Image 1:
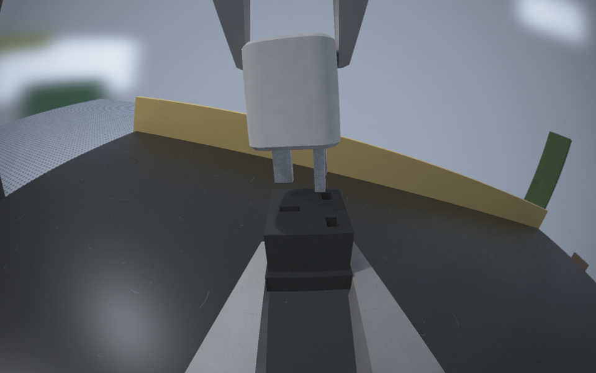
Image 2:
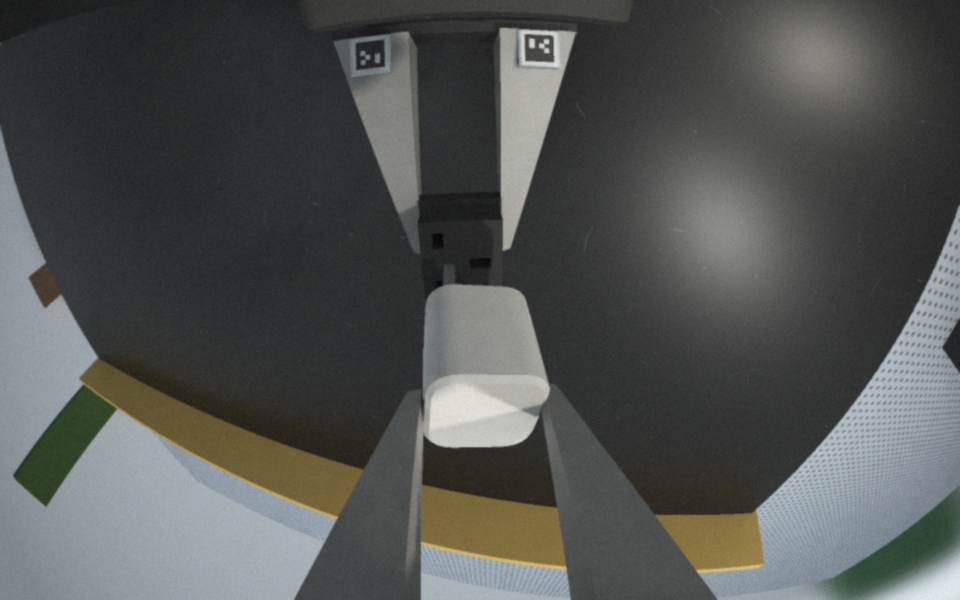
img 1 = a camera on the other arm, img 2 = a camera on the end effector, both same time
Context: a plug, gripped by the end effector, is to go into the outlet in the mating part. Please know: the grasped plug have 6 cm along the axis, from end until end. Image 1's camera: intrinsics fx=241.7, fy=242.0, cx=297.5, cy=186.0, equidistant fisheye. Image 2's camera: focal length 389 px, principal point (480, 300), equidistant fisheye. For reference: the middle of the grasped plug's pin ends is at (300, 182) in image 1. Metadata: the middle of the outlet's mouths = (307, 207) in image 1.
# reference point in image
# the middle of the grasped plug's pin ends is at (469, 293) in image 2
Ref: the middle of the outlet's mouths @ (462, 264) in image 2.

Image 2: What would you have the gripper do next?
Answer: Tilt the plug's tail end 2.3° left and 5.6° closer to the camera, pivoting on its tip. Twist it 8.2° counterclockwise, as seen from its tail end. Move the plug 2.5 mm left and 8.9 mm closer to the camera. Then guide it straight in.

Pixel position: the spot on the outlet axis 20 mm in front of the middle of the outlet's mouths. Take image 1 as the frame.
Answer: (306, 164)

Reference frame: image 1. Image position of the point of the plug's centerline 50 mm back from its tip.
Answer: (293, 68)

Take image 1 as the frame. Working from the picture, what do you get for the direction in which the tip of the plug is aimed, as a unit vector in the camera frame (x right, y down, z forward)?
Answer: [0.06, 0.94, 0.33]

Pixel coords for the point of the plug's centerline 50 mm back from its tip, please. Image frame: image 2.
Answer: (481, 392)

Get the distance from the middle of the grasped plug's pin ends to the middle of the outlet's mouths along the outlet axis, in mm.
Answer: 8.3 mm

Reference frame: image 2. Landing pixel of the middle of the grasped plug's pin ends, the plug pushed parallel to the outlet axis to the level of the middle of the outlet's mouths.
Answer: (468, 282)

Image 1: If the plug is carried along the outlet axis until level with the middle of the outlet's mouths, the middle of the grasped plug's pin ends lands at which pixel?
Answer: (301, 198)
